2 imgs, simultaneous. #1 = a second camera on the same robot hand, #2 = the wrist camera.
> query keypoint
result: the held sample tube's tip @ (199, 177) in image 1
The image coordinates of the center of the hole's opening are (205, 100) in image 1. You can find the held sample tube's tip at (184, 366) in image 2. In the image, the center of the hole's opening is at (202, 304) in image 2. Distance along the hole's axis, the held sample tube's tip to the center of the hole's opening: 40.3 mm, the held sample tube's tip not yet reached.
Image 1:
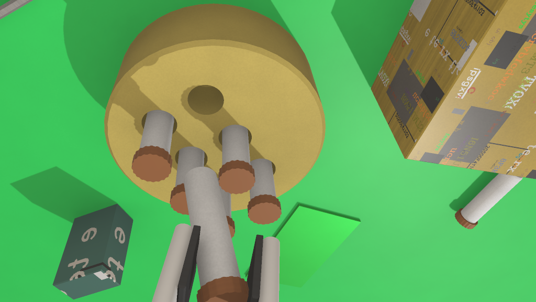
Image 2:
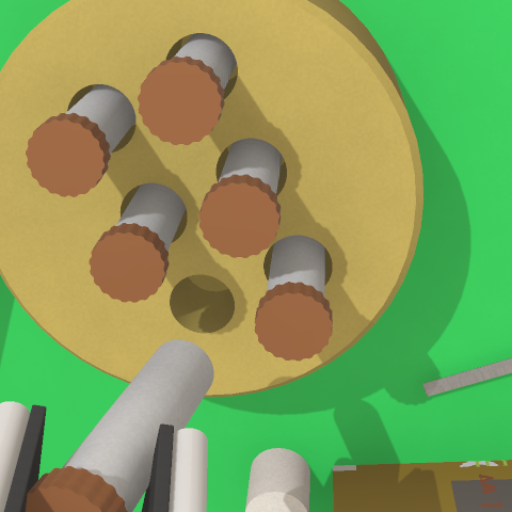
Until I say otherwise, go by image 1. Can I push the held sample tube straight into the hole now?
No. Swing the held sample tube's back end 10.3° to the left, pivoting on its tip. Shift the held sample tube 0.74 cm toward the viewer. Then push it straight in.

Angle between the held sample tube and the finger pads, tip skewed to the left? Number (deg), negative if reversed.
18.4
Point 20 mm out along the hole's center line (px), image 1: (204, 128)
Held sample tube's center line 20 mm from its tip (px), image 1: (208, 219)
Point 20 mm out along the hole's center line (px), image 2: (189, 346)
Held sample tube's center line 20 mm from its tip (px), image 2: (147, 418)
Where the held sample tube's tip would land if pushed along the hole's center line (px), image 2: (210, 277)
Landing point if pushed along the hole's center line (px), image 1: (203, 113)

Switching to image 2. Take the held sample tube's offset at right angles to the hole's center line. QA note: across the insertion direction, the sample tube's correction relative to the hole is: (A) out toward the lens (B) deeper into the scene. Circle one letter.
B

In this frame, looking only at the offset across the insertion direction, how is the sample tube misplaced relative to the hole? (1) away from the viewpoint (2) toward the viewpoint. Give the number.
2
